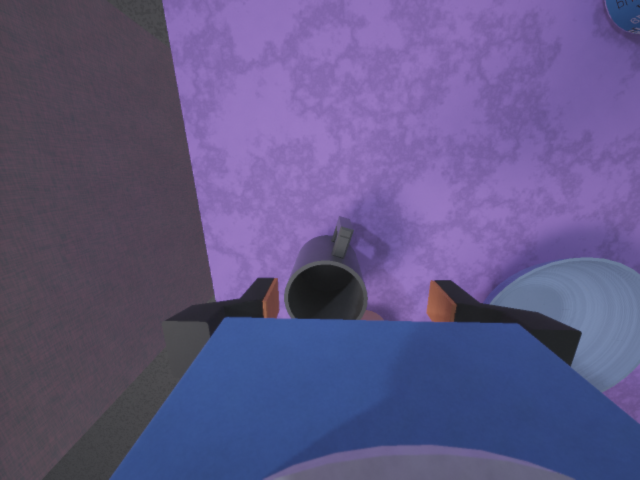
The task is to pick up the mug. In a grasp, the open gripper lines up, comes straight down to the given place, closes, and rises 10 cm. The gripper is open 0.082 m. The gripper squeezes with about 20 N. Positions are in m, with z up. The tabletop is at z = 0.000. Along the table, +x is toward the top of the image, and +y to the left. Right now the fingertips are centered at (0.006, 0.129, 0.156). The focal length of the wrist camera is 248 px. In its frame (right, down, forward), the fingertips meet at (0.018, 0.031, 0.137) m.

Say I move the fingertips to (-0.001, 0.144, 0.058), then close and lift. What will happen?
It's held firmly, and lifts cleanly.
